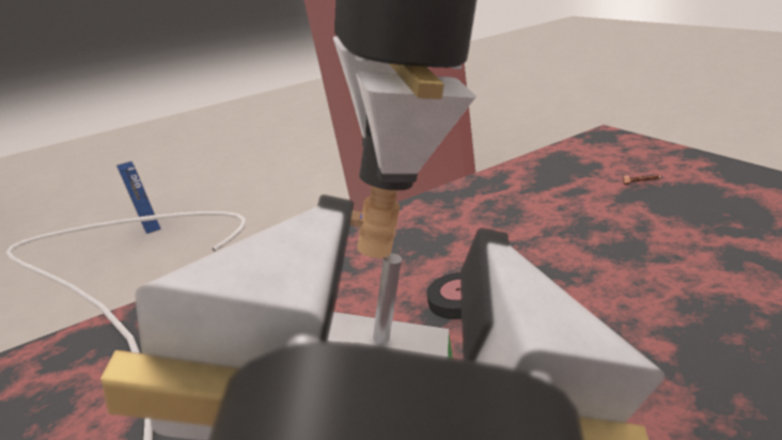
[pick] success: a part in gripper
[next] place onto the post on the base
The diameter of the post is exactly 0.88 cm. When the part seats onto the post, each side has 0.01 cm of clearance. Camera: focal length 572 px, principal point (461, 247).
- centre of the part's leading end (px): (374, 250)
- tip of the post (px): (392, 258)
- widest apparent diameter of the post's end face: 19 px
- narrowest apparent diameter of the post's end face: 10 px
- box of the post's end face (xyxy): [383, 253, 401, 263]
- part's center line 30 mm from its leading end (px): (384, 191)
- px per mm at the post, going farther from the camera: 1.1
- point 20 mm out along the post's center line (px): (397, 221)
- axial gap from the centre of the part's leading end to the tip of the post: 0.7 mm
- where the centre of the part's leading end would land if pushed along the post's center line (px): (374, 251)
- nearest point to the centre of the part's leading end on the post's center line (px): (392, 257)
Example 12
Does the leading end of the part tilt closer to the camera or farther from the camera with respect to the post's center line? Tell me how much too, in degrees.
closer, 4 deg
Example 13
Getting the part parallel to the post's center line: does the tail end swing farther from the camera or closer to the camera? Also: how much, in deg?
closer, 4 deg
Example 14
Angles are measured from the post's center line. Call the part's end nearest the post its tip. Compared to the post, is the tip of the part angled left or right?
Left.
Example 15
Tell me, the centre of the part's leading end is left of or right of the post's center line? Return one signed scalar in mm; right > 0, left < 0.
-9.0
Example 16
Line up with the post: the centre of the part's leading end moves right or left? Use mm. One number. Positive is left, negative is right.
-9.0
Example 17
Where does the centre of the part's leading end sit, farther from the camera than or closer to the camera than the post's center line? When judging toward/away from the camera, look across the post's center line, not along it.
farther
